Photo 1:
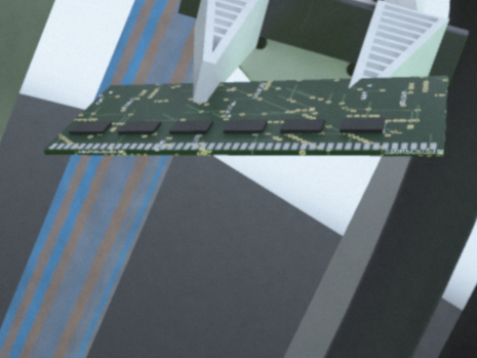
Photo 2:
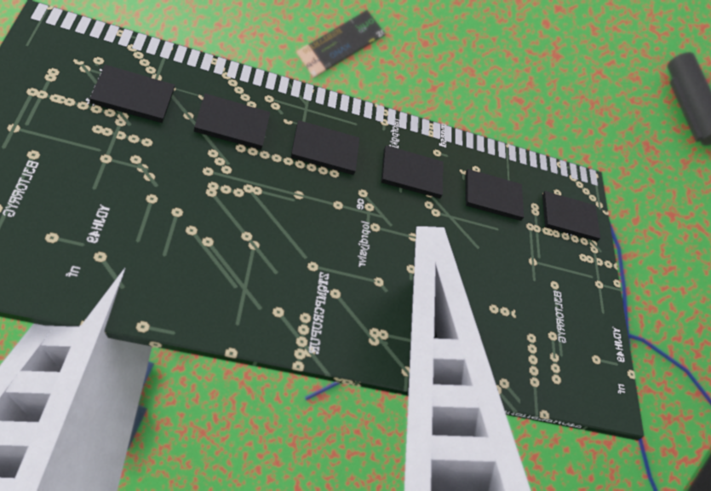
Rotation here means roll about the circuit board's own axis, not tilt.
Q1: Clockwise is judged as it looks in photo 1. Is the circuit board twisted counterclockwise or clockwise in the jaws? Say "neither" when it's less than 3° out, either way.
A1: counterclockwise
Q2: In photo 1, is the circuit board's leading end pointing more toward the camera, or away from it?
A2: toward
